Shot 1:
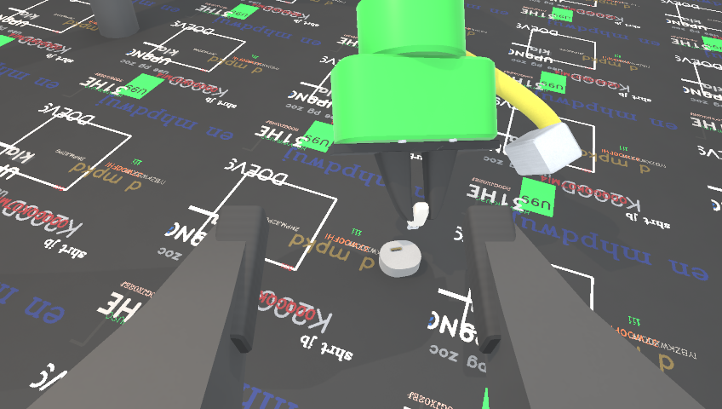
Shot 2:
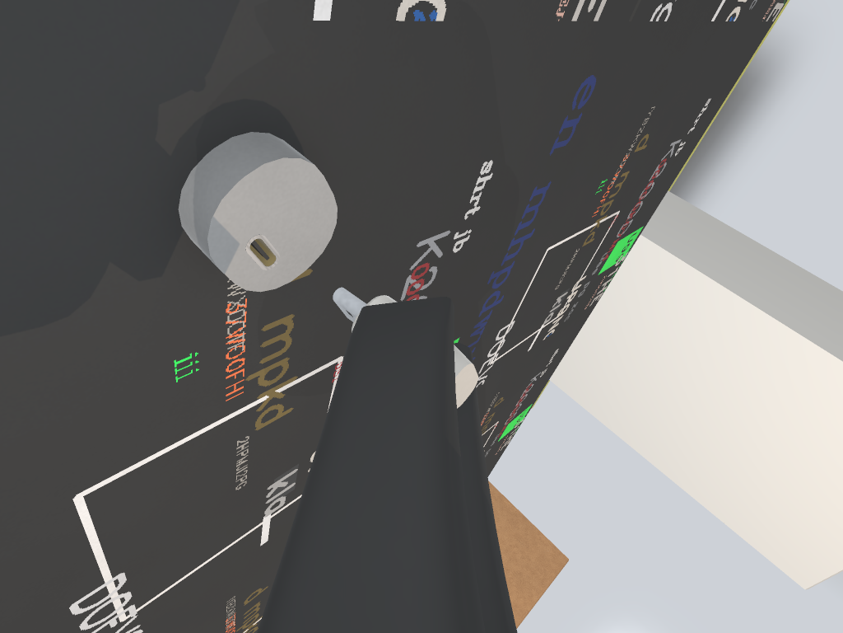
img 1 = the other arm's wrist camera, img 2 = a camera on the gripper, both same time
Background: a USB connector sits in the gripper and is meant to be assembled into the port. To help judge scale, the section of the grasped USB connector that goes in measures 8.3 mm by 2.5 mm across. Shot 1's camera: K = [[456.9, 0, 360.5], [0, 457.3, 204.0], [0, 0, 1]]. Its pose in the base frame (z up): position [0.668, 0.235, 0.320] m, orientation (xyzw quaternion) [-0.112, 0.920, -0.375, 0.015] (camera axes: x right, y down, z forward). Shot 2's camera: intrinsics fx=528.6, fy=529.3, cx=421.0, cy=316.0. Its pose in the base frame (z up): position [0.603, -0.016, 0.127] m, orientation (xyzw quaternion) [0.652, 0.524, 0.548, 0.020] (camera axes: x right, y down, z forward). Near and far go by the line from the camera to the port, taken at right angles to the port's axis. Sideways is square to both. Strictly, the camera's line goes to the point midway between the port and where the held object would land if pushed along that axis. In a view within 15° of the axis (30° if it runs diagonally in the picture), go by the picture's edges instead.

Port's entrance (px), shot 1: (396, 249)
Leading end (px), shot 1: (412, 227)
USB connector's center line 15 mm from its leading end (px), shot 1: (418, 214)
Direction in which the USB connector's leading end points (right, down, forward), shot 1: [-0.17, 0.63, 0.76]
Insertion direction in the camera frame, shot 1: [-0.06, 0.69, 0.72]
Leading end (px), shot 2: (344, 302)
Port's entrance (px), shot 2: (263, 252)
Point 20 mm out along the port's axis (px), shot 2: (328, 315)
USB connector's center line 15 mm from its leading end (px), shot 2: (413, 352)
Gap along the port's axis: 25.2 mm
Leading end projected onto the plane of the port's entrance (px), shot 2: (254, 219)
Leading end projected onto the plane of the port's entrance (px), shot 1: (407, 250)

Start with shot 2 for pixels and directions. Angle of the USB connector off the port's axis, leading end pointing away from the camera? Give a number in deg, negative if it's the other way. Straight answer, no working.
5

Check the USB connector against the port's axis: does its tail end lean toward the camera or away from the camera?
Toward

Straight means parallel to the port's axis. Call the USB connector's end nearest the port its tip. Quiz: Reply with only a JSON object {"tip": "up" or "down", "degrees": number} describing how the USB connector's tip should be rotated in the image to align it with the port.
{"tip": "up", "degrees": 6}

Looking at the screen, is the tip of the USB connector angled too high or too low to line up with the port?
Too low

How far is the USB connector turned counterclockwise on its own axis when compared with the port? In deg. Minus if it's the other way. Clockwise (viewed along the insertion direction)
0

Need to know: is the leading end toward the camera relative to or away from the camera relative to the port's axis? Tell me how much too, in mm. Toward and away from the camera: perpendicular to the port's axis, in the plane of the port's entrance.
7.9 mm toward

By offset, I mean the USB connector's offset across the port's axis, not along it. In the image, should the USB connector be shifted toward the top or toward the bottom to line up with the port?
Toward the bottom

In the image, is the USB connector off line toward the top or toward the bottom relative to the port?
Toward the top

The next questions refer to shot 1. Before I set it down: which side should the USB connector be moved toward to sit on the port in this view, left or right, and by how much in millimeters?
Left, 8.6 millimeters

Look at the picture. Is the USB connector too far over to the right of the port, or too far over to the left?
right
